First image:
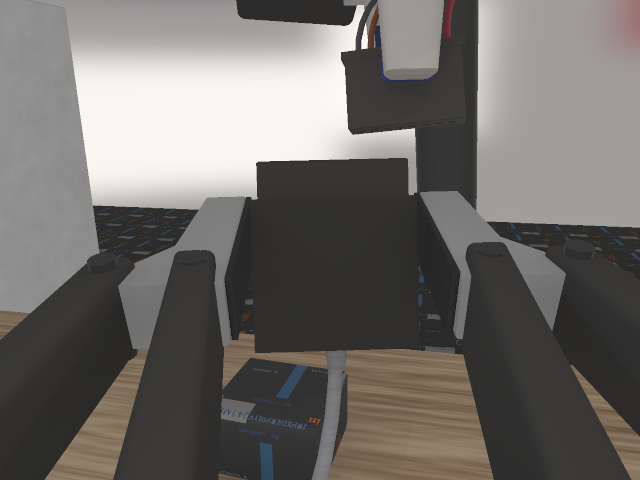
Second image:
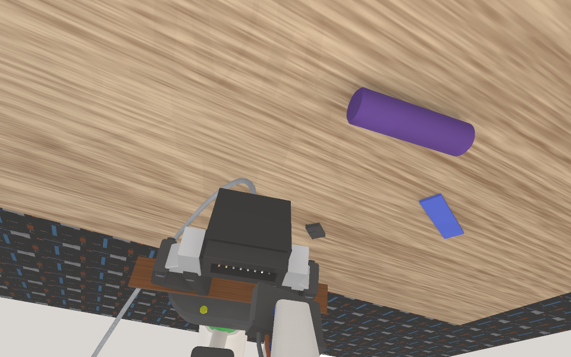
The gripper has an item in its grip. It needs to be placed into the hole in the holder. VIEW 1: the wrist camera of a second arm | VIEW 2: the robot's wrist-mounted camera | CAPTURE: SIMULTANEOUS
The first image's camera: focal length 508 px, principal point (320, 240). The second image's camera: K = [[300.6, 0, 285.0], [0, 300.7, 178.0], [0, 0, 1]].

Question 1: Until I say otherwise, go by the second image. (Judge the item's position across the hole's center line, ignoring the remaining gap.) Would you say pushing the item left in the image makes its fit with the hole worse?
No

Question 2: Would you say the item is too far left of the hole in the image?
No

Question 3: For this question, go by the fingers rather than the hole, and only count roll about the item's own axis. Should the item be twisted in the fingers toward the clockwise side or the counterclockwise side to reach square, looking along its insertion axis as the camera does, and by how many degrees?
the counterclockwise side, 14 degrees

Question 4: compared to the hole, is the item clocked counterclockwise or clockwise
clockwise

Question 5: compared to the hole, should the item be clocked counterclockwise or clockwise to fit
counterclockwise

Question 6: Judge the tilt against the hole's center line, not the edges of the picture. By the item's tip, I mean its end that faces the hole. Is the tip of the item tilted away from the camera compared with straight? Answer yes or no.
yes

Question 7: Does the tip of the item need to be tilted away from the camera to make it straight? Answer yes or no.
no

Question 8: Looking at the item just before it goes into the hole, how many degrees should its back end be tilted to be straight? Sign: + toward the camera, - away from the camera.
-4°

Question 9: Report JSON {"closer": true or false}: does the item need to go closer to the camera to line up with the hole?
{"closer": true}

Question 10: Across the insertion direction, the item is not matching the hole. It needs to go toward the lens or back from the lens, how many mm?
Toward the lens, 2.6 mm.

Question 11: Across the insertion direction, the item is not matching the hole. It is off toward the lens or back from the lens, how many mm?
Back from the lens, 2.6 mm.
